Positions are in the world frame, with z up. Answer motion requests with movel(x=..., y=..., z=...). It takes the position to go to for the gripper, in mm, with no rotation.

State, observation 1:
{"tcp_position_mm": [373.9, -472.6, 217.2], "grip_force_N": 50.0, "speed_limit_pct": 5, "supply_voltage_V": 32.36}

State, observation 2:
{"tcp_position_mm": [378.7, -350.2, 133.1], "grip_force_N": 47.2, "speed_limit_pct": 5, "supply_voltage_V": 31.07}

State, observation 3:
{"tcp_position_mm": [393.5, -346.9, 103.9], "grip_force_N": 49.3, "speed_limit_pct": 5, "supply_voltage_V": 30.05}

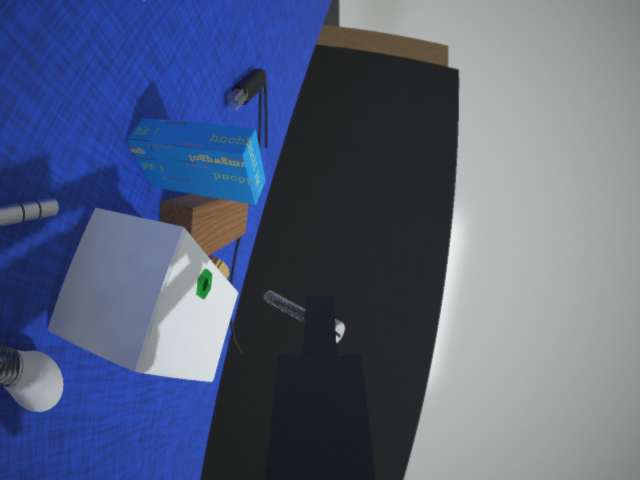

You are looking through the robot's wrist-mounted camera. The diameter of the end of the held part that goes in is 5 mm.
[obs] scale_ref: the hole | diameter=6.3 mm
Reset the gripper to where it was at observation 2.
movel(x=378.7, y=-350.2, z=133.1)
